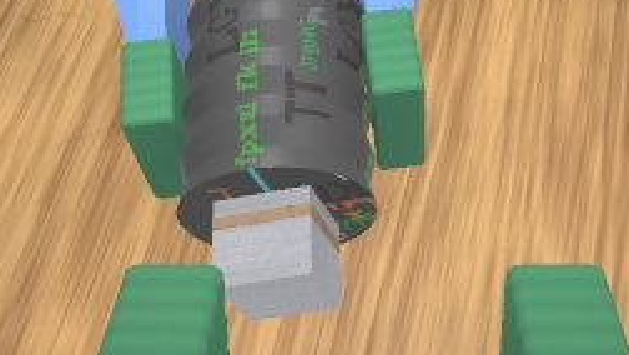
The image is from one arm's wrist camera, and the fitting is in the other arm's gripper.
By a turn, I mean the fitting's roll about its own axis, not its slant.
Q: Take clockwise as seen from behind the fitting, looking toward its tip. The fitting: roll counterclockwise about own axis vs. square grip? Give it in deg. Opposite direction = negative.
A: -12.5
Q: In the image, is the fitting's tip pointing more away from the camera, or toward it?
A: toward
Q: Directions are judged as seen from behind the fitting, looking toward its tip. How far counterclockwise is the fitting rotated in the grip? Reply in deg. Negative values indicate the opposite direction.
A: -12.5
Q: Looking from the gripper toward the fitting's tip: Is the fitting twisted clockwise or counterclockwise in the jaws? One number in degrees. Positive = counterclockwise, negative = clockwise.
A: -12.5
